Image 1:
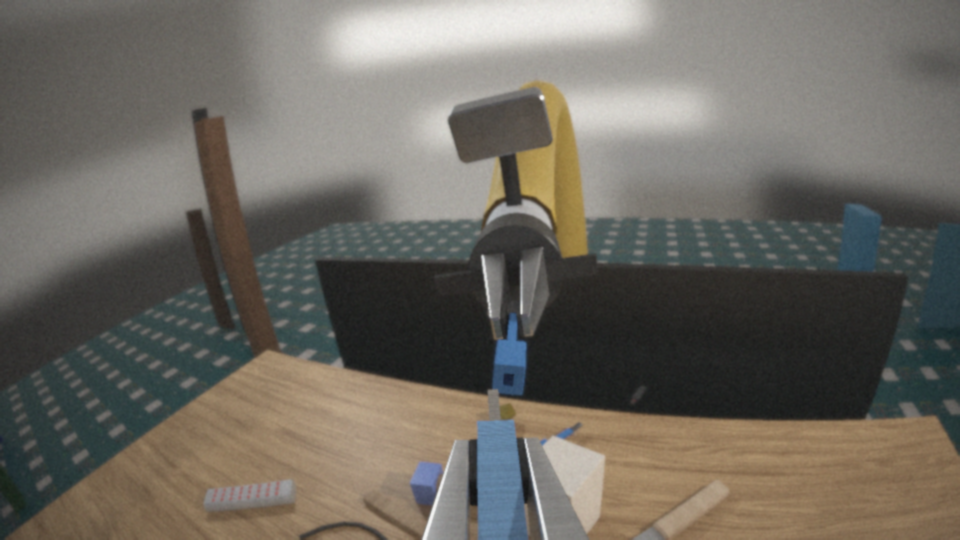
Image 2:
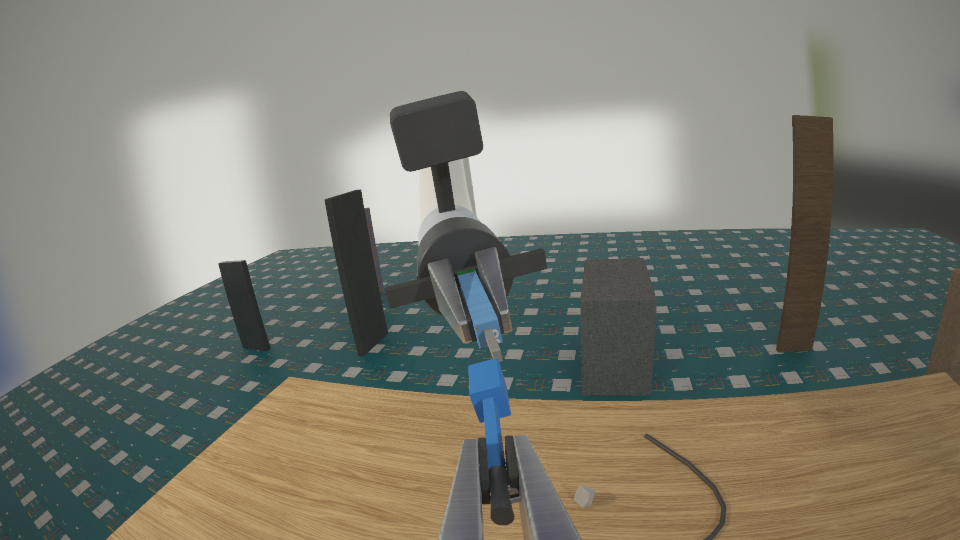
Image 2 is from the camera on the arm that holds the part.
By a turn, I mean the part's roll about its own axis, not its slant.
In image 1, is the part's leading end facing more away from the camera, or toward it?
Toward
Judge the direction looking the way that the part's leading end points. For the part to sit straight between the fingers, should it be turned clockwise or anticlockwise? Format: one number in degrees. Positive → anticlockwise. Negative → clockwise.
-13
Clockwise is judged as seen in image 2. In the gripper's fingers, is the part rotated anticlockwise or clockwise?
Anticlockwise
